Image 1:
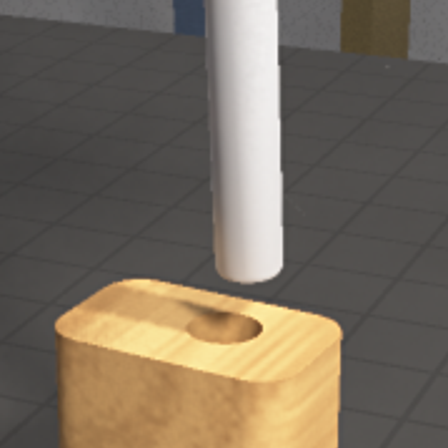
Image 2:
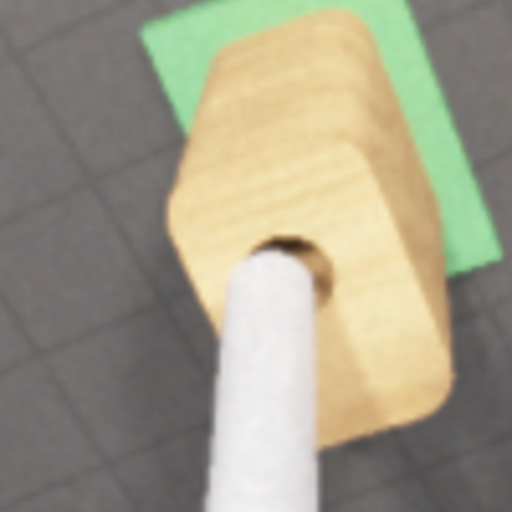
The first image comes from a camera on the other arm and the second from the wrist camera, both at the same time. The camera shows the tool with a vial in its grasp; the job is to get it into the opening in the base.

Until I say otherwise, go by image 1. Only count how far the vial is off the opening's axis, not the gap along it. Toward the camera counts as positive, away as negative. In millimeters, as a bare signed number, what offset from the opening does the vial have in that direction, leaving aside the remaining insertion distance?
1.8
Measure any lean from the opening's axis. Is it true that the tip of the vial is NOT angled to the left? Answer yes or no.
yes
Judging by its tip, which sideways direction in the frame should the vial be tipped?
Left
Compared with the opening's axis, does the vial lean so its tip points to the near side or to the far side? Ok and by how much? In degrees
2° to the far side
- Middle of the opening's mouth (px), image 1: (224, 328)
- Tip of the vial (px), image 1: (249, 270)
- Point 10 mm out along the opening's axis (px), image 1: (224, 267)
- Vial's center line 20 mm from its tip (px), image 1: (245, 144)
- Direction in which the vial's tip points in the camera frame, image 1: [0.05, 0.91, 0.42]
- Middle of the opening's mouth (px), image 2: (288, 277)
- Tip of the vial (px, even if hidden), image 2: (270, 288)
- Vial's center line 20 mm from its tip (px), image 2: (267, 375)
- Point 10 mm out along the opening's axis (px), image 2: (283, 315)
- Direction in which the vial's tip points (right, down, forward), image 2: [0.00, -0.42, 0.91]
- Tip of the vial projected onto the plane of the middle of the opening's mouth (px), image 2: (275, 249)
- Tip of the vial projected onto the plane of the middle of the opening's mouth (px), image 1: (248, 333)
